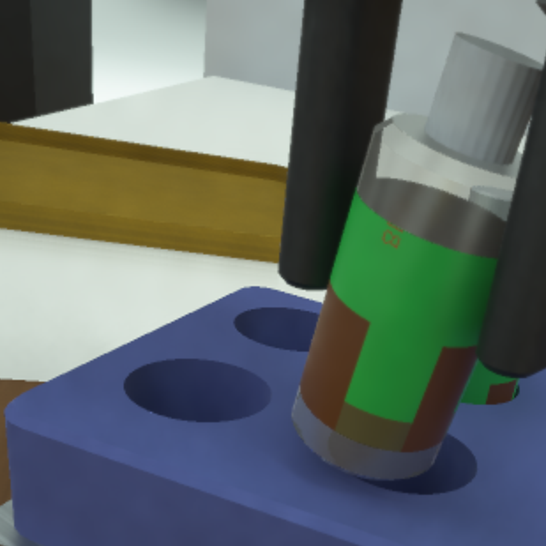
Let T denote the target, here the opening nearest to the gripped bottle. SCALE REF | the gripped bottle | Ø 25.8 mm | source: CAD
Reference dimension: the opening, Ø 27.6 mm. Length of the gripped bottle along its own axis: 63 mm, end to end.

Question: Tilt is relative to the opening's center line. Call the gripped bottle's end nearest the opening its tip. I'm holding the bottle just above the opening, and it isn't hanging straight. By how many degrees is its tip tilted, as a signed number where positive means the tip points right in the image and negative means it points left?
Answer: -8.7°
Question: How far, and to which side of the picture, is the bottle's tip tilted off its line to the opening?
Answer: 8.7° to the left
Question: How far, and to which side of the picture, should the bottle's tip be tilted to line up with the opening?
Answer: 8.7° to the right
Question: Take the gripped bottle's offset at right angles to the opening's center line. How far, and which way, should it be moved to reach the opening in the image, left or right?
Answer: 7.5 mm right
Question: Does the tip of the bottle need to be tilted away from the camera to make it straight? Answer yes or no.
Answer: no
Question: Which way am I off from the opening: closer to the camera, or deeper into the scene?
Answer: Closer to the camera.
